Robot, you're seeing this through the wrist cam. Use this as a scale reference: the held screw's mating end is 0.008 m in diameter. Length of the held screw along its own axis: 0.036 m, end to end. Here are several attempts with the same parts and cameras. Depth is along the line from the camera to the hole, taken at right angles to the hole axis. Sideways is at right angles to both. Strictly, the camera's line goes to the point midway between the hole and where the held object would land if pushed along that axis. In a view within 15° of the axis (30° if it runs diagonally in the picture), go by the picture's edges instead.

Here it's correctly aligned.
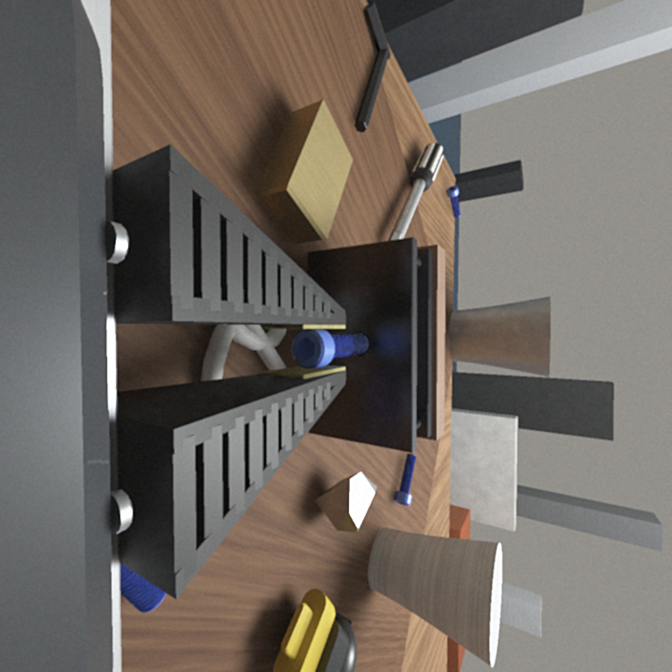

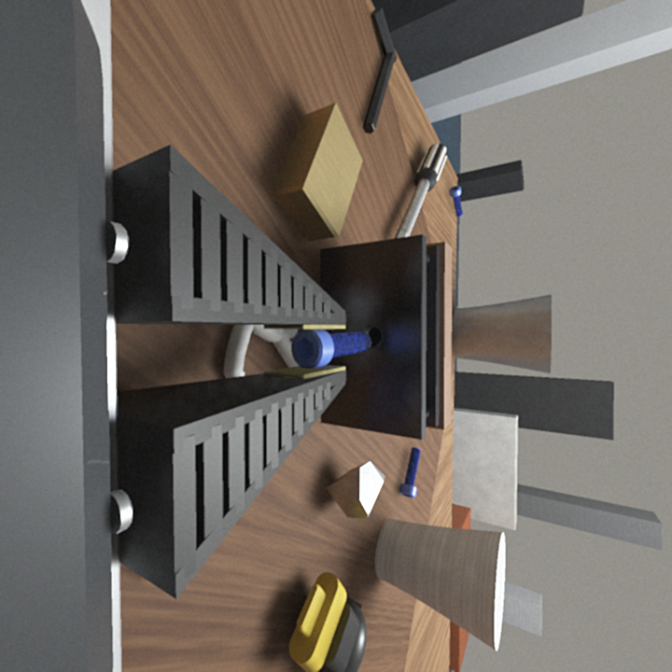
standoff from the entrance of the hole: 8 mm

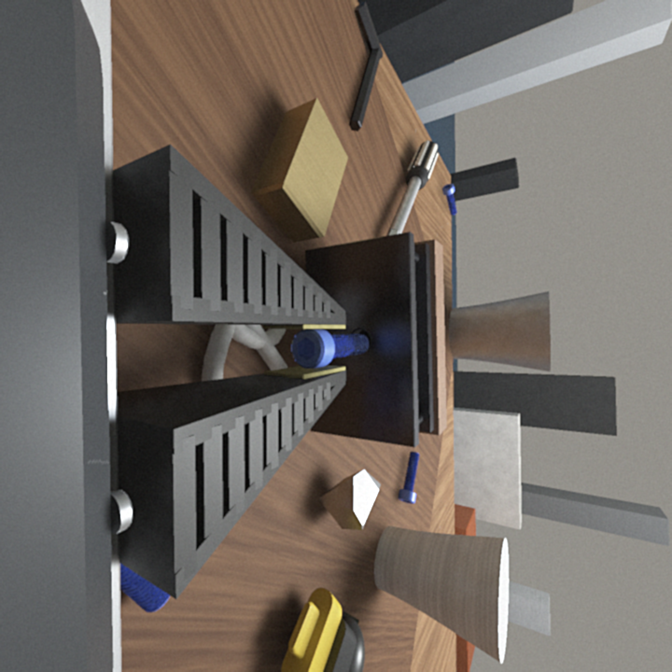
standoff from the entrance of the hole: 0 mm

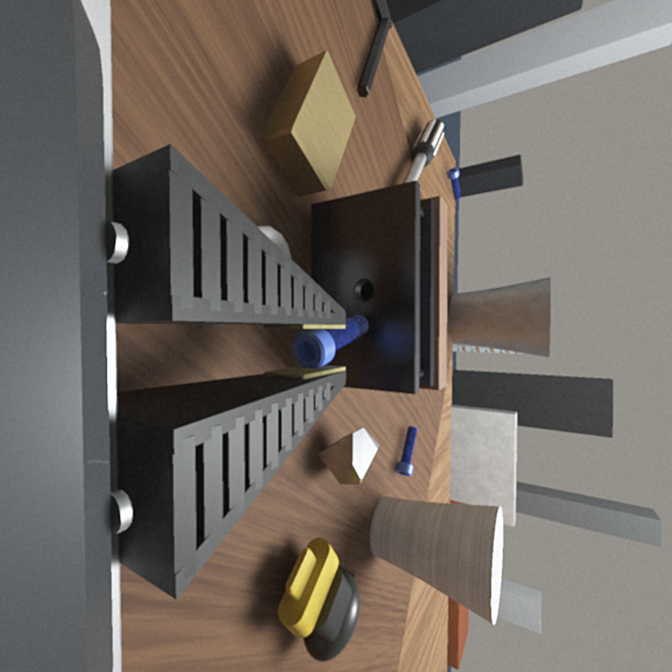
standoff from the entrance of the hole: 3 mm

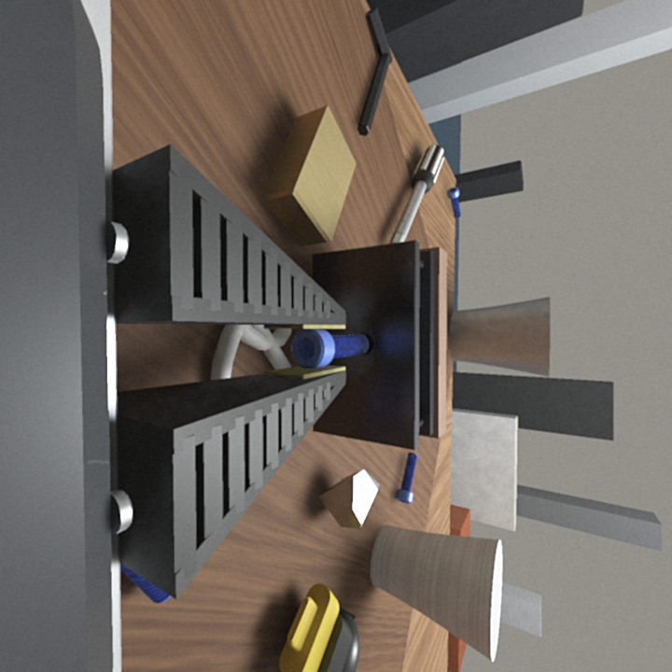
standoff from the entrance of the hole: 4 mm

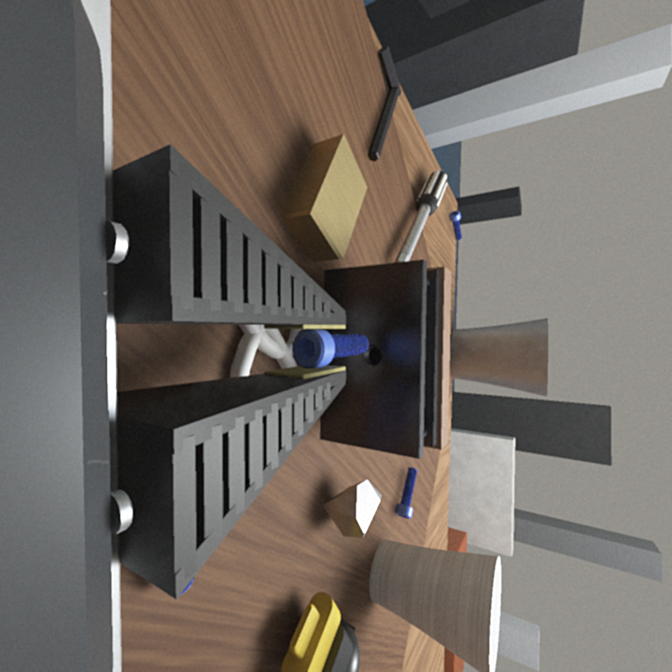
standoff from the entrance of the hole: 12 mm

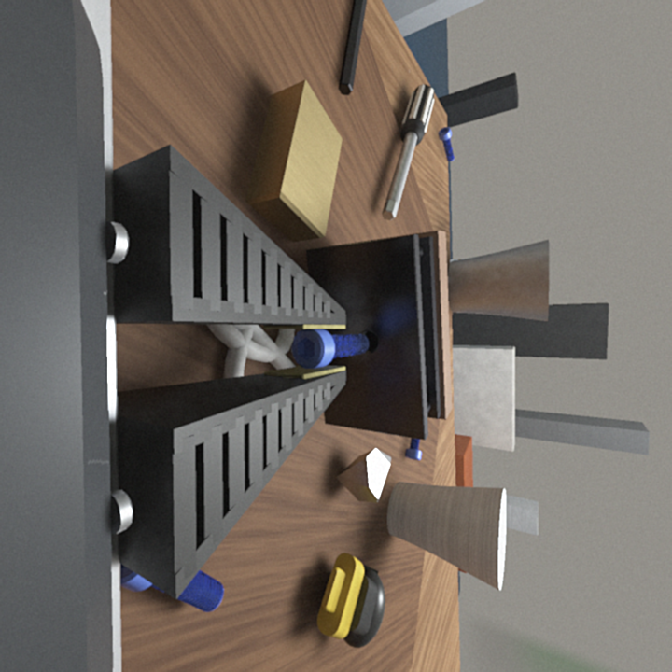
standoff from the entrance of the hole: 5 mm

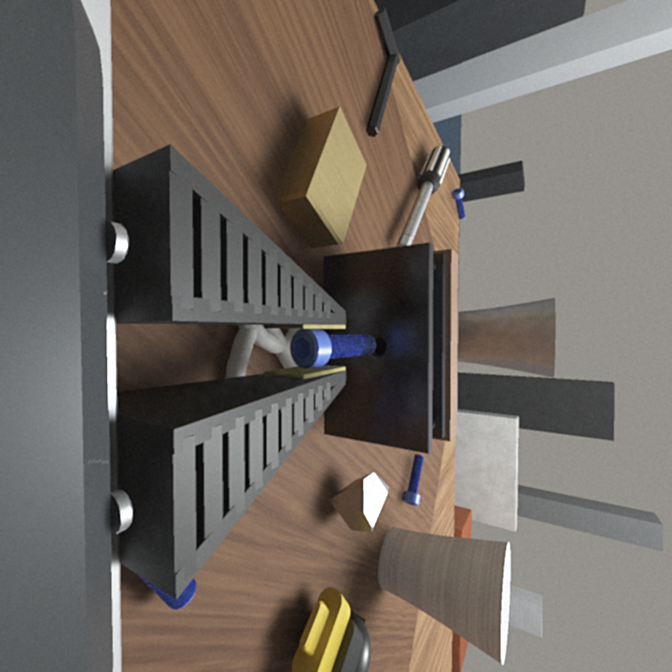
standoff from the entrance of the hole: 6 mm
